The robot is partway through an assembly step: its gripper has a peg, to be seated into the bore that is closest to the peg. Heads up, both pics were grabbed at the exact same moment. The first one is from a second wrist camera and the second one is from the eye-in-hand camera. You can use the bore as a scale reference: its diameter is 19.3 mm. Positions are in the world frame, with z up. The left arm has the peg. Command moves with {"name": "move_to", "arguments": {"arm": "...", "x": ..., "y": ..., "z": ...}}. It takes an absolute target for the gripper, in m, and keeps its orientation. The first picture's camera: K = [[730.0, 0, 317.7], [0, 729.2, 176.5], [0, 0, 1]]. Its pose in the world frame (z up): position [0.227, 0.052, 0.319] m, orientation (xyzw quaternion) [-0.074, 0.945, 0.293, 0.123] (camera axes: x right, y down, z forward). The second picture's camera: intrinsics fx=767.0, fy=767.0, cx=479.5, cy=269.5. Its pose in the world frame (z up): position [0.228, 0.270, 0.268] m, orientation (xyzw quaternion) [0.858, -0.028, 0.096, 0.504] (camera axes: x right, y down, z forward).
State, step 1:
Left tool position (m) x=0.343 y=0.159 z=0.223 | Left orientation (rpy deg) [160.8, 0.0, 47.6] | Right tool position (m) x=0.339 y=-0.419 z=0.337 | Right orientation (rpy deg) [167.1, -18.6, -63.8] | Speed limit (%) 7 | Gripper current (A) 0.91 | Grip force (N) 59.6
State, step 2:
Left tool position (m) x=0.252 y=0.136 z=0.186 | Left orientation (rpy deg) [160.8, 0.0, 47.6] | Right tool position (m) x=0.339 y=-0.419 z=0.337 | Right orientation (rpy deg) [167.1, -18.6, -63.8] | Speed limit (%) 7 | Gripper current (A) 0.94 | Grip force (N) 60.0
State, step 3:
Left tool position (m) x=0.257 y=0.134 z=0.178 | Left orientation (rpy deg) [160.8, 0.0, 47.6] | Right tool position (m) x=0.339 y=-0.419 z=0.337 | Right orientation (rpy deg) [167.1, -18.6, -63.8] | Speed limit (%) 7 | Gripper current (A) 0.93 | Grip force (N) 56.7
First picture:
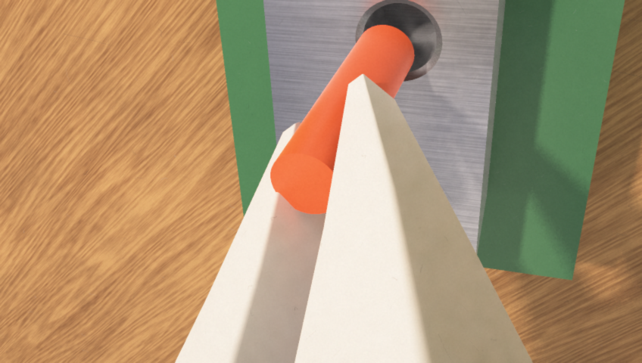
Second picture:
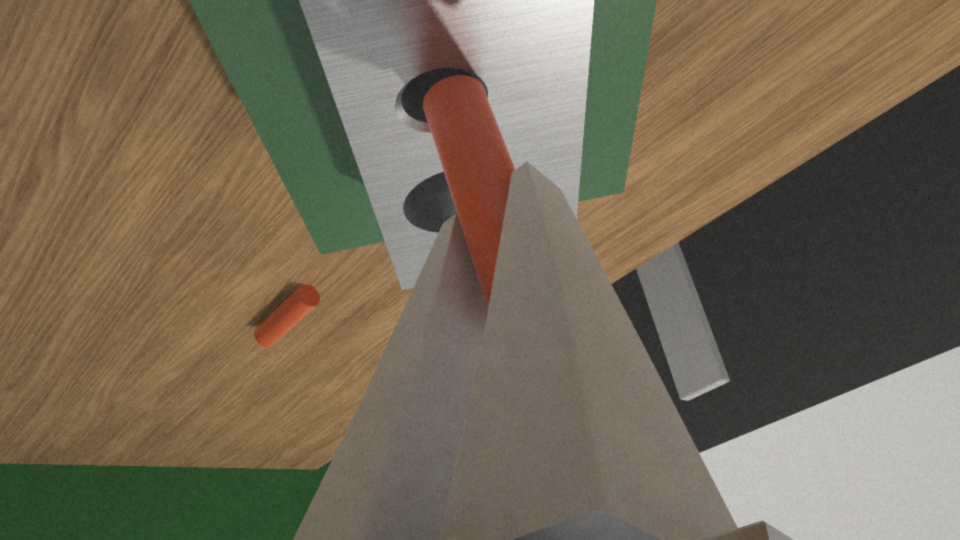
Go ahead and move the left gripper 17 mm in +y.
{"name": "move_to", "arguments": {"arm": "left", "x": 0.257, "y": 0.151, "z": 0.178}}

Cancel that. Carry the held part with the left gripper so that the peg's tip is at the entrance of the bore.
{"name": "move_to", "arguments": {"arm": "left", "x": 0.254, "y": 0.131, "z": 0.176}}
